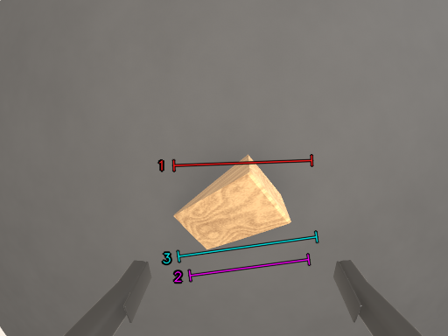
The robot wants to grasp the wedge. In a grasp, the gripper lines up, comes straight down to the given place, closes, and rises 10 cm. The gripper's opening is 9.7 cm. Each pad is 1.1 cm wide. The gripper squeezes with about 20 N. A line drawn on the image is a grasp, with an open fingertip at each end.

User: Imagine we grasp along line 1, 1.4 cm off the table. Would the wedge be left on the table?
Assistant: Yes
